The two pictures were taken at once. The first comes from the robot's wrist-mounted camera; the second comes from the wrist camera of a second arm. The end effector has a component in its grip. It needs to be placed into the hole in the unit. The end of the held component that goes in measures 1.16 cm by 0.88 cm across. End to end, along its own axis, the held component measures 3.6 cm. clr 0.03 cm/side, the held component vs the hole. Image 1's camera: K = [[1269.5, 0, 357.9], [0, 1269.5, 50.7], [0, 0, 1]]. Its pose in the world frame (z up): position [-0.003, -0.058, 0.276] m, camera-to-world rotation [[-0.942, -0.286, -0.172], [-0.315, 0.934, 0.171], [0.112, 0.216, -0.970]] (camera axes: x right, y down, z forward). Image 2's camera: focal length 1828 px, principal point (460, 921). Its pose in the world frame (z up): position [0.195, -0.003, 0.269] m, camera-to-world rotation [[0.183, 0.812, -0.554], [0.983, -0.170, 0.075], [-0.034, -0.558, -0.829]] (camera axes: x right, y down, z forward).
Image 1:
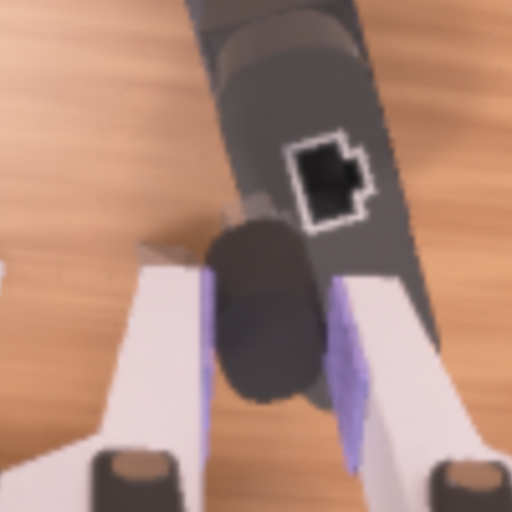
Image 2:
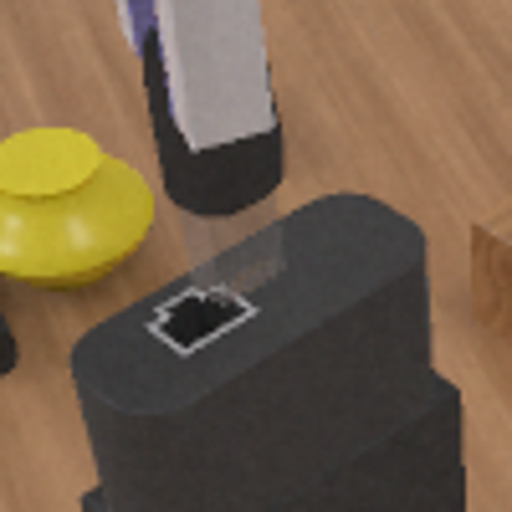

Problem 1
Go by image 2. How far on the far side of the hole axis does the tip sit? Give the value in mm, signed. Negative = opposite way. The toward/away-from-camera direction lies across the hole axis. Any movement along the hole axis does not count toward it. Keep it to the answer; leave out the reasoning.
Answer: -9.4

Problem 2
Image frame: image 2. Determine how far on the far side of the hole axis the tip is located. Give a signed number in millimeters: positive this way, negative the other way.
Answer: -9.4

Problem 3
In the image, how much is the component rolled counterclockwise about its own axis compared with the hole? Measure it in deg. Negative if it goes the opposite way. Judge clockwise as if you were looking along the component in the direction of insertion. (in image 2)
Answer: 0

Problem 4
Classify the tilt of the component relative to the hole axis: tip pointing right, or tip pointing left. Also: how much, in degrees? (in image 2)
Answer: 0°
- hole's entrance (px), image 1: (325, 182)
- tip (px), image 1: (255, 234)
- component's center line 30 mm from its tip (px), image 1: (266, 324)
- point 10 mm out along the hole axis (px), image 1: (331, 204)
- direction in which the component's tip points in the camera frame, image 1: [-0.12, -0.21, 0.97]
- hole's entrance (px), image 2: (202, 319)
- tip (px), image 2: (240, 280)
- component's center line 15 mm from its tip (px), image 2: (224, 185)
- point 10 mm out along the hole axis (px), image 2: (192, 262)
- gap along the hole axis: 12.7 mm
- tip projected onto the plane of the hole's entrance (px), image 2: (251, 353)
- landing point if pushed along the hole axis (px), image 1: (253, 204)
